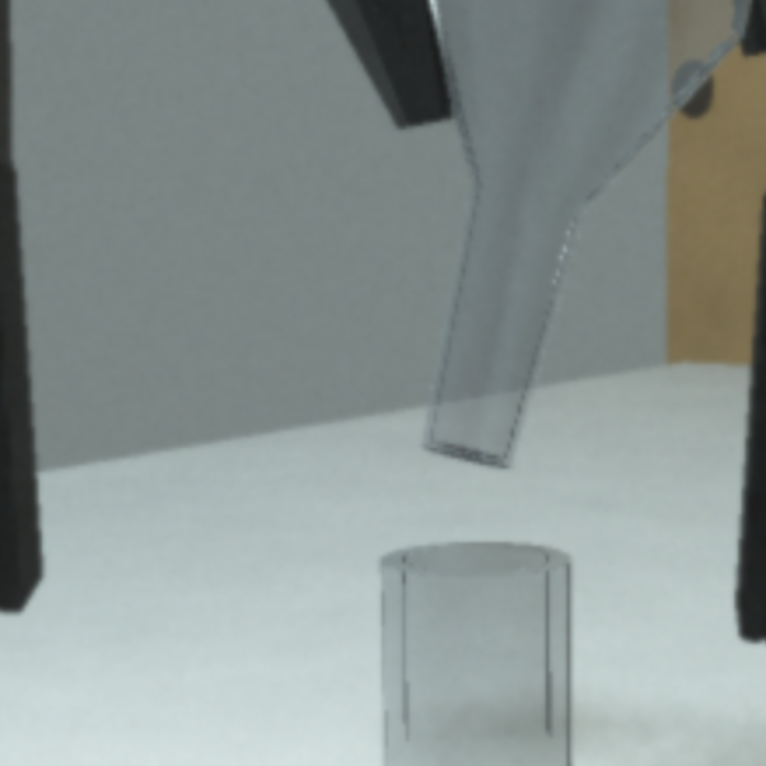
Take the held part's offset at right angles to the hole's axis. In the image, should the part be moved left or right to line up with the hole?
Right

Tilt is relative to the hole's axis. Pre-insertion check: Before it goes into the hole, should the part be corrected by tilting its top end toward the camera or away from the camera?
Its top end should be tilted 4° toward the camera.

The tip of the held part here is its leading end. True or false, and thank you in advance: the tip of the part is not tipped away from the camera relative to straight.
True

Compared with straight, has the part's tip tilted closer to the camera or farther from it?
Closer to the camera.

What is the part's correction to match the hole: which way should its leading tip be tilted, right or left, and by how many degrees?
Right, 14 degrees

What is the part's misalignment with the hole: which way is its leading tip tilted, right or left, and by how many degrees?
Left, 14 degrees

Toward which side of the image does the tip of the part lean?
Left
